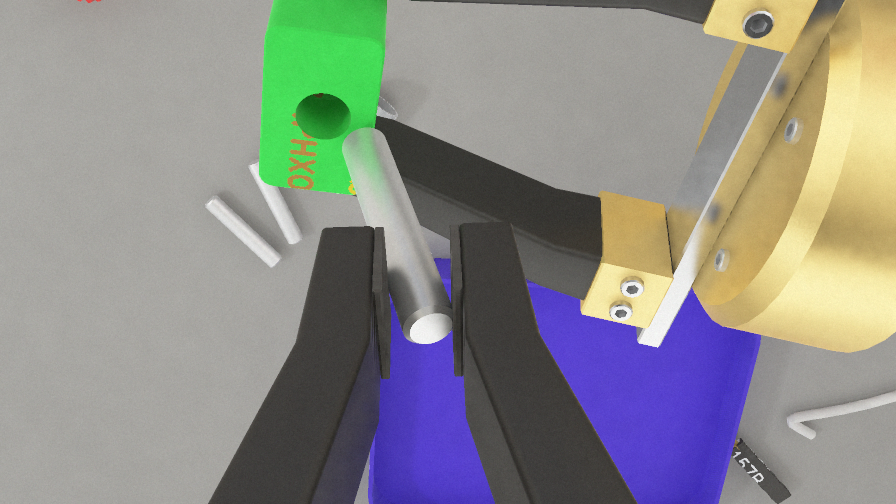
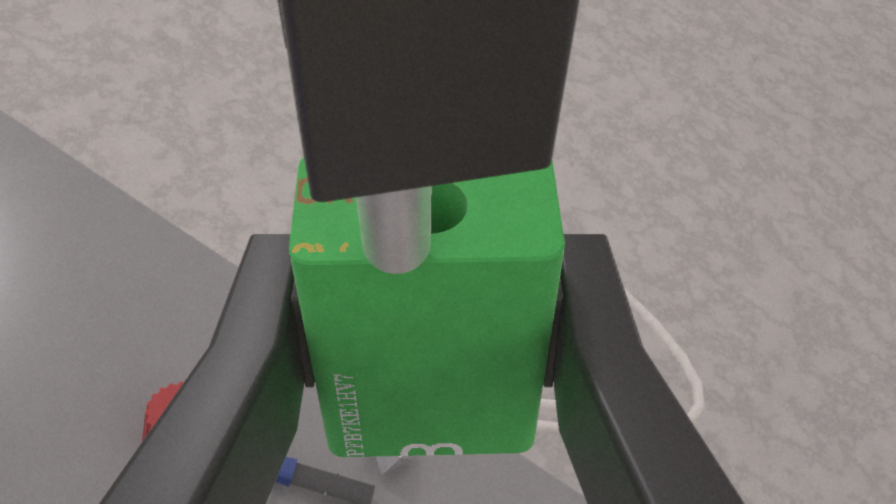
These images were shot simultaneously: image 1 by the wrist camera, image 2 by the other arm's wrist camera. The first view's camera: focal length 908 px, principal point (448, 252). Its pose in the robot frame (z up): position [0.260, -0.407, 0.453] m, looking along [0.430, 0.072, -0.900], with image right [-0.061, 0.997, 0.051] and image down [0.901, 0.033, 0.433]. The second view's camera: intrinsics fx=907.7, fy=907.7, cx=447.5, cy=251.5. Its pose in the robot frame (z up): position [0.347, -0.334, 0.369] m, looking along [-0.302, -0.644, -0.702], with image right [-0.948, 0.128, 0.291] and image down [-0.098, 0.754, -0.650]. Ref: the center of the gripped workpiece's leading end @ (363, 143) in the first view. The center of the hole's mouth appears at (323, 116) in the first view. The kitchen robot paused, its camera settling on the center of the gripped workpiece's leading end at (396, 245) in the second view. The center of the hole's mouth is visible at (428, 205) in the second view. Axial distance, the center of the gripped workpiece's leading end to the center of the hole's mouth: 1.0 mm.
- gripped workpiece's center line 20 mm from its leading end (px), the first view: (387, 209)
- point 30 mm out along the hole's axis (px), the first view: (310, 219)
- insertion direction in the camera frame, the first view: [-0.03, -0.68, 0.74]
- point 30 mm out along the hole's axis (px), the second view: (425, 18)
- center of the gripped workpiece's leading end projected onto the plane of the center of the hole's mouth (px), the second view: (397, 250)
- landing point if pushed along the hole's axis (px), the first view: (363, 140)

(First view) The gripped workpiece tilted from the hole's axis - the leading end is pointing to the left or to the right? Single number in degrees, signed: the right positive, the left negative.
-15

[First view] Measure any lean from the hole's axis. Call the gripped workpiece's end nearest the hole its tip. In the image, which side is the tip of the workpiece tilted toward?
Left

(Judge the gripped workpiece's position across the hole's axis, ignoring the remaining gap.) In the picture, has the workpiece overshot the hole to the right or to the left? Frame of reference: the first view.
It has overshot to the right.

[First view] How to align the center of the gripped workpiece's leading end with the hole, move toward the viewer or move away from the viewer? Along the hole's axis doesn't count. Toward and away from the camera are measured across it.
toward

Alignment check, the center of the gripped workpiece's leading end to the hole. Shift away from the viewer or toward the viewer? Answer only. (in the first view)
toward
